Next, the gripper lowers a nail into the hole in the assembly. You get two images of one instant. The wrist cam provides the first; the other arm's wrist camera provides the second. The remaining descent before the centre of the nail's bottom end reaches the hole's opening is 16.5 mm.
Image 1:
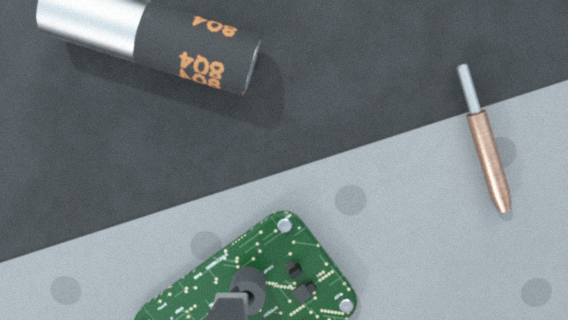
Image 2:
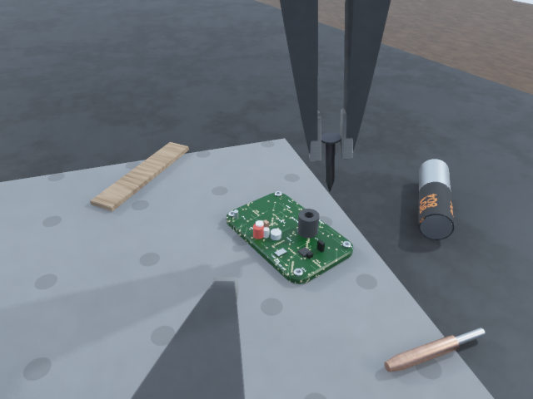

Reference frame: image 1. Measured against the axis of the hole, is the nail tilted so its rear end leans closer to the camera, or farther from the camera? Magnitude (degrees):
Hard to tell from this view: somewhere between 3° closer and 27° farther. A closer look or another angle would help.
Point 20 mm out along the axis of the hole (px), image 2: [311, 188]
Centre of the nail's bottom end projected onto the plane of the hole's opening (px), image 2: [327, 213]
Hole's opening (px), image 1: [246, 298]
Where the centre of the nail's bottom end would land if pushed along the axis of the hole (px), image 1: [240, 267]
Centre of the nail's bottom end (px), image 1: [236, 286]
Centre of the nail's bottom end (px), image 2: [329, 191]
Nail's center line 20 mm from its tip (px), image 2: [330, 162]
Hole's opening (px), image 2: [309, 214]
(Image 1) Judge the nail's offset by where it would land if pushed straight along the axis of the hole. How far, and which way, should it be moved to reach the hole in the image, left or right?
4.0 mm right
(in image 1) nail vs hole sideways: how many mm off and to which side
4.0 mm, left
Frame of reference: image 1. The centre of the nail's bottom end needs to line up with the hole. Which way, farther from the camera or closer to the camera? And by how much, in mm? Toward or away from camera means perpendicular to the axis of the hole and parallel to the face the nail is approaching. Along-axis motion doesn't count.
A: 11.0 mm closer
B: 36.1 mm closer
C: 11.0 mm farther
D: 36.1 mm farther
C
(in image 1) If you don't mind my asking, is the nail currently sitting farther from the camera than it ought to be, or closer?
closer
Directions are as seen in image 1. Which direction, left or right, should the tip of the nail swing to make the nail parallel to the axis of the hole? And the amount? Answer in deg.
Can't tell exactly from this view: probably between 20° left and 8° right. I'd look again from closer, or from another side.
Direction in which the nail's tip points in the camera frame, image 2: [0.08, 0.81, 0.58]
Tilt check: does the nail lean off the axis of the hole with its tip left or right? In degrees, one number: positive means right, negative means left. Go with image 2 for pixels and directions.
+5
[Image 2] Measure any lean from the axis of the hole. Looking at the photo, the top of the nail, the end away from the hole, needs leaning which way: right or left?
right
